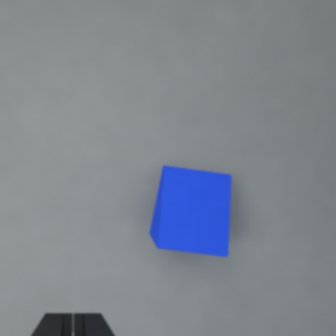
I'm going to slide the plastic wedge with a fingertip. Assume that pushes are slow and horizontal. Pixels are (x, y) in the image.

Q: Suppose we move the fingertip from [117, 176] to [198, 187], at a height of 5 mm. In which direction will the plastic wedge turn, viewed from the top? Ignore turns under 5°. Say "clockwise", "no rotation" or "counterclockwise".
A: clockwise
